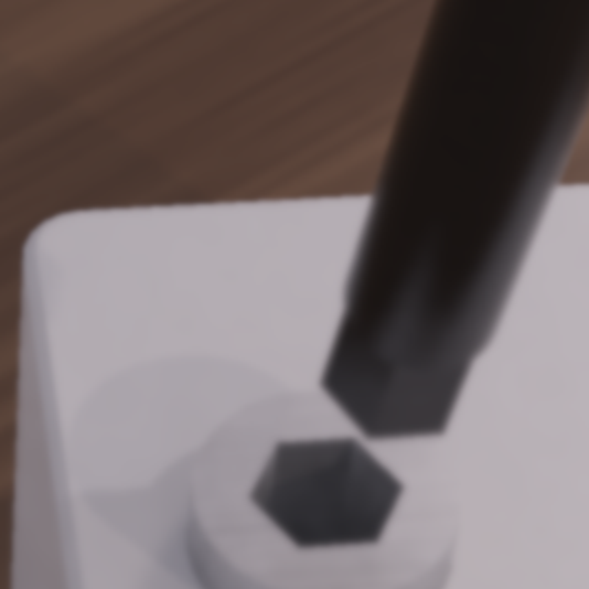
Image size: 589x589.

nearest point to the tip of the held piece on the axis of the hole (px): (342, 381)
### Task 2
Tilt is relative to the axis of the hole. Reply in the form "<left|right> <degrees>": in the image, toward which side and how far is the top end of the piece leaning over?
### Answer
right 5.7
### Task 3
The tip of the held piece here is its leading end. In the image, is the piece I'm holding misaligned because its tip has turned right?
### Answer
No
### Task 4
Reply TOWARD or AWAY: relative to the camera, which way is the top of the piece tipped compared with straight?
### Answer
TOWARD
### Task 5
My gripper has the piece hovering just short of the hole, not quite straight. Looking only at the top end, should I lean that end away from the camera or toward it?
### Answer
Away from the camera.
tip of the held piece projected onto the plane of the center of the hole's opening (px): (374, 493)
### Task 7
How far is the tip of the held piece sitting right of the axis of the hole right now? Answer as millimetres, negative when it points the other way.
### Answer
3.1
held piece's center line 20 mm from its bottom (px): (454, 213)
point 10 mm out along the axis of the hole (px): (341, 391)
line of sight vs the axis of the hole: 40.0°
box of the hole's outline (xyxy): [251, 437, 401, 548]
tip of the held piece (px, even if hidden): (392, 383)
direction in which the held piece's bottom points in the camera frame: [-0.17, 0.53, 0.83]
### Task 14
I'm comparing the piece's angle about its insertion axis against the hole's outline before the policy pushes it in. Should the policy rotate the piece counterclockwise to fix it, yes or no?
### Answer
No.
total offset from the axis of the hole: 3.1 mm
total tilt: 12.3°
